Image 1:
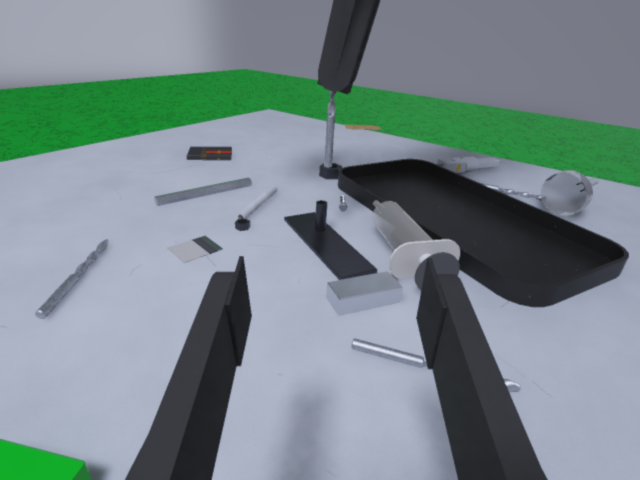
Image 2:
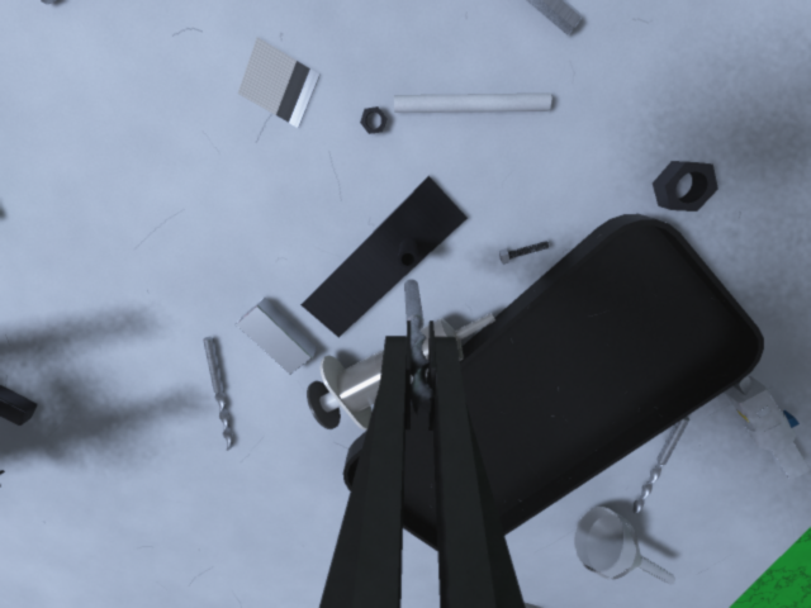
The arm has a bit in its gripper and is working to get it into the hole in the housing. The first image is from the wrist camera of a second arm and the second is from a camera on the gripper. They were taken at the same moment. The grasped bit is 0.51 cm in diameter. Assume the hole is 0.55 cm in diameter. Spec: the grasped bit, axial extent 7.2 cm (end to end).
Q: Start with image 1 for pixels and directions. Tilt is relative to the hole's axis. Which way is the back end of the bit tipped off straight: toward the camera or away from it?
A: The back end is tipped away from the camera.
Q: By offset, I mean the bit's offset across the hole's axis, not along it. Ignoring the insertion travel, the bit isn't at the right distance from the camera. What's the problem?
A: It's too far from the camera.
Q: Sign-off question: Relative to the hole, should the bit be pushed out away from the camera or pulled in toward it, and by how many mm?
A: In toward the camera, 1.0 mm
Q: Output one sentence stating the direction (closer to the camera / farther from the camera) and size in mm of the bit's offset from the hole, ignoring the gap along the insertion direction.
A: The bit is 1.0 mm farther from the camera.
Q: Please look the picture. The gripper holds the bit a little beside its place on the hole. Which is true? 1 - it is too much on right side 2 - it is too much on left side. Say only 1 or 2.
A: 1
